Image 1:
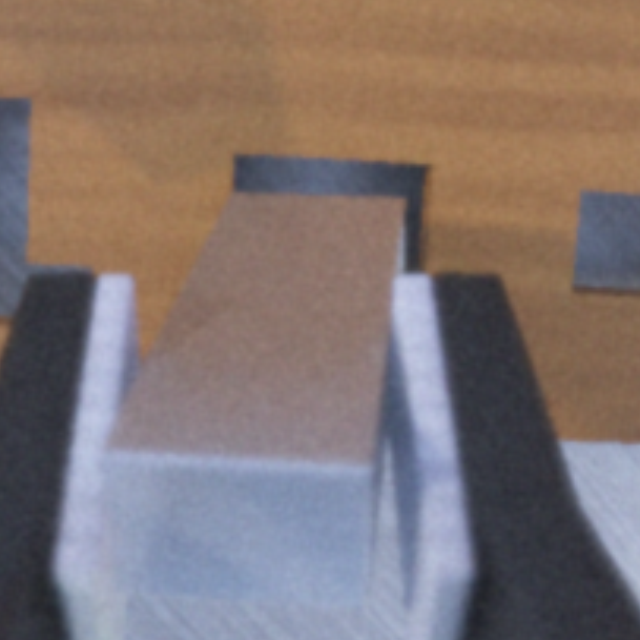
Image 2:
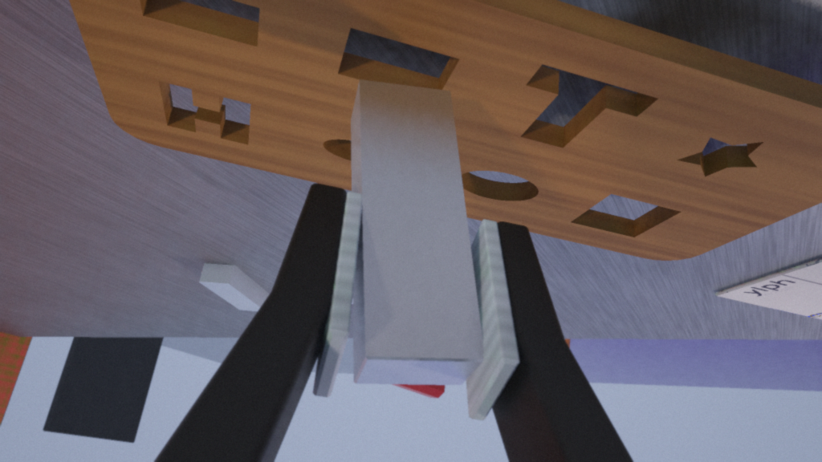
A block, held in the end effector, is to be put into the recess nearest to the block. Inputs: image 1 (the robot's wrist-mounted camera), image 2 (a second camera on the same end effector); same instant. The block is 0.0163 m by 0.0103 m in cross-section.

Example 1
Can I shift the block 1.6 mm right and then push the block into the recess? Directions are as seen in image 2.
No. That move goes the wrong way. Swing the block's rear end 9.2° left and 11.0° away from the camera, pivoting on its tip. Twist it 2.9° clockwise, as seen from its rear end. Shift the block 1.6 mm left. Then guide it straight in.
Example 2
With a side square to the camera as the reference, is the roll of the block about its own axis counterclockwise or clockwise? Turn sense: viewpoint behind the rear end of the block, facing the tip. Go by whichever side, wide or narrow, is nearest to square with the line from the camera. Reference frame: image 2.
Clockwise
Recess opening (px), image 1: (329, 227)
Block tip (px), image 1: (317, 245)
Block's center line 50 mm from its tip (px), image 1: (235, 532)
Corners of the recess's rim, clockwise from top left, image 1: (233, 153), (433, 164), (423, 301), (227, 291)
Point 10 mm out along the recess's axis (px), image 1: (335, 242)
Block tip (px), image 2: (399, 104)
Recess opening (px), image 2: (396, 66)
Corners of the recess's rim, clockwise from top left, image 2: (350, 27), (459, 59), (436, 100), (337, 73)
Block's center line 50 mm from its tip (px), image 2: (417, 370)
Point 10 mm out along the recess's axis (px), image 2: (389, 111)
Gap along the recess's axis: 8.3 mm
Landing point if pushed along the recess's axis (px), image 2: (405, 67)
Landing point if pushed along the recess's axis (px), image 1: (314, 233)
